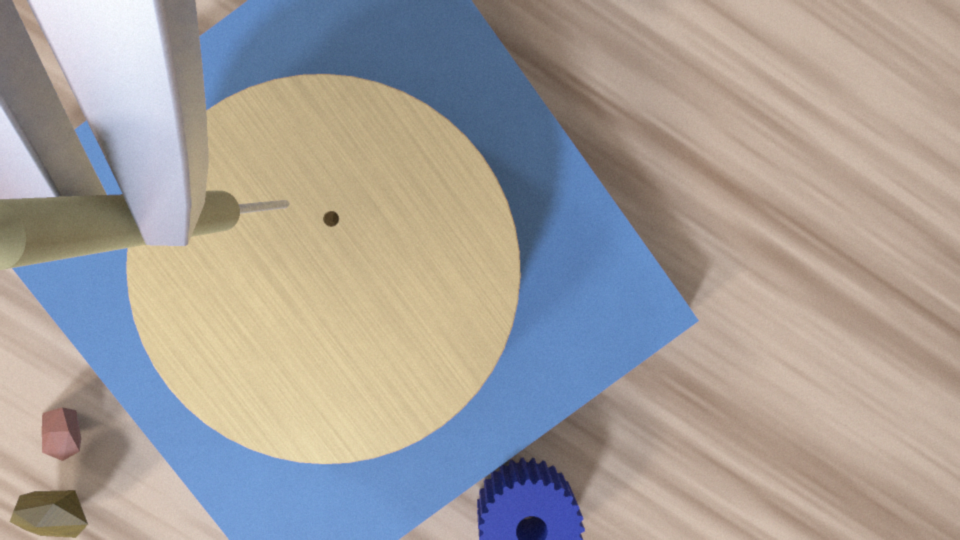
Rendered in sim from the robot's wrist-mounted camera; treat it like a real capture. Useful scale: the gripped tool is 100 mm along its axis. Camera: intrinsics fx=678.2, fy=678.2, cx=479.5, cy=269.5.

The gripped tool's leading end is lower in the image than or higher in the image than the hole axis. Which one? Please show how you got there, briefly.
Tip at (289, 203), hole at (331, 218)
Gap along the axis ≈ 33.7 mm
Pushed straight in, it lands at (316, 206)
Its miss has a component of 12.1 px toward the top of the picture
Scale that way ≈ 3.24 px/mm
Offset = 12.1 / 3.24 = 3.7 mm
So: Higher
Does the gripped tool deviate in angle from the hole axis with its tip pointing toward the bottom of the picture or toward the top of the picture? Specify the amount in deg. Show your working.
Tip at (289, 203)
50 mm back along its center line: (194, 213)
If it were straight, that would be at (223, 195)
The difference has a component of 17.9 px toward the bottom of the picture
At about 5.39 px/mm, that's 17.9 / 5.39 = 3.3 mm
Its rear end leans asin(3.3 / 50) = 4° that way, so its tip points toward the top of the picture
So: Up, 4°
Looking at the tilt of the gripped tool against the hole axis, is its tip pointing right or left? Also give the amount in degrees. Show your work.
Tip at (289, 203)
50 mm back along its center line: (194, 213)
If it were straight, that would be at (223, 195)
The difference has a component of 29.7 px left
At about 5.43 px/mm, that's 29.7 / 5.43 = 5.5 mm
Its rear end leans asin(5.5 / 50) = 6° that way, so its tip points right
So: Right, 6°
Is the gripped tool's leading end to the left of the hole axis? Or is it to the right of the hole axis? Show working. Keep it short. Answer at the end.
Tip at (289, 203), hole at (331, 218)
Gap along the axis ≈ 33.7 mm
Pushed straight in, it lands at (316, 206)
Its miss has a component of 14.6 px left
Scale that way ≈ 3.25 px/mm
Offset = 14.6 / 3.25 = 4.5 mm
So: Left
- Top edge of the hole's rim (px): (331, 210)
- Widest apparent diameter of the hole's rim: 16 px
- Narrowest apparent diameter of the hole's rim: 16 px
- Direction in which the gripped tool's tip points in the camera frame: [0.08, -0.13, 0.99]
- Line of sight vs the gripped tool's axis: 20°
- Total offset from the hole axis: 5.8 mm
